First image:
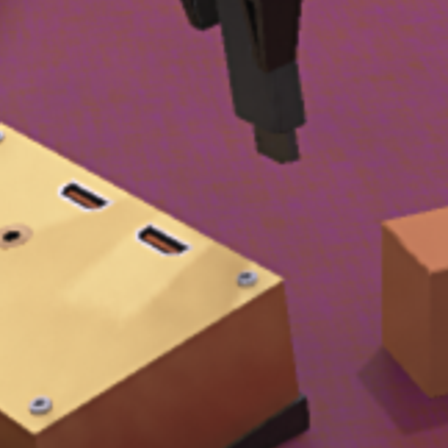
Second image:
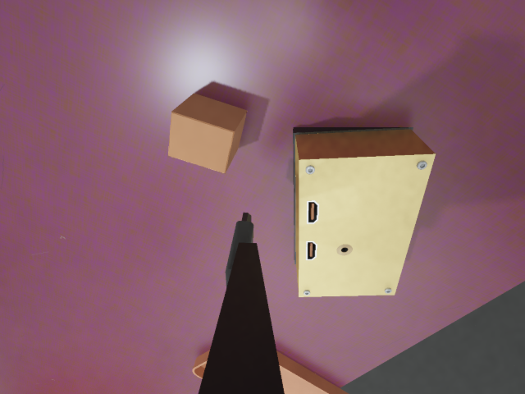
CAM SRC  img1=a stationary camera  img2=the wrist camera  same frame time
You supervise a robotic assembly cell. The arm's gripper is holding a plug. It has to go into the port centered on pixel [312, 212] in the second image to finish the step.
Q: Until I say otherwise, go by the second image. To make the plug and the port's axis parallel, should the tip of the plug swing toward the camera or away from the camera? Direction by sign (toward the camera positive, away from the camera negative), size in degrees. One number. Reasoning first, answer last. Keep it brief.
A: Tip at [247, 221]
10 mm back along its center line: [244, 235]
If it were straight, that would be at [245, 233]
The difference has a component of 1.9 px away from the camera
At about 1.44 px/mm, that's 1.9 / 1.44 = 1.3 mm
Its tail end leans asin(1.3 / 10) = 7° that way, so its tip points toward the camera
Final answer: -7
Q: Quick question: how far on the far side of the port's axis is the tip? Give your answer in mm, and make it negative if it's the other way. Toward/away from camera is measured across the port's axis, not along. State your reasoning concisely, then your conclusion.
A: The second image: tip at [247, 221], port at [312, 212]
The first image: tip at [276, 155], port at [161, 241]
Let g be the gap along the axis, d the offset away from the second image's camera, and s the offset to the right in the second image
s ≈ -36.3 mm
In the second image it looks -1.1 mm out along the axis: 0.62 g + 0.77 d + 0.14 s = -1.1
In the first image it looks 14.6 mm out along the axis: 0.84 g + 0.46 d - 0.29 s = 14.6
Solving: g = 3.6 mm, d = 2.3 mm
Final answer: 2.3
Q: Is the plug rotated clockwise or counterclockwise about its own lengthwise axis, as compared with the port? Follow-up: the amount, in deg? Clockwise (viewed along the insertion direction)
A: 7° clockwise
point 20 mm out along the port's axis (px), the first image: [148, 165]
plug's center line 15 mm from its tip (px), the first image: [266, 95]
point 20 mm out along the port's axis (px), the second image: [317, 237]
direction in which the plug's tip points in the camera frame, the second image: [0.09, -0.67, 0.73]
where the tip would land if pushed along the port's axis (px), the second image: [247, 217]
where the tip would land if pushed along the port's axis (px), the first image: [277, 168]
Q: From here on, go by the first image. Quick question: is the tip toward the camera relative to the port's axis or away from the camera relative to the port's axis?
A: away
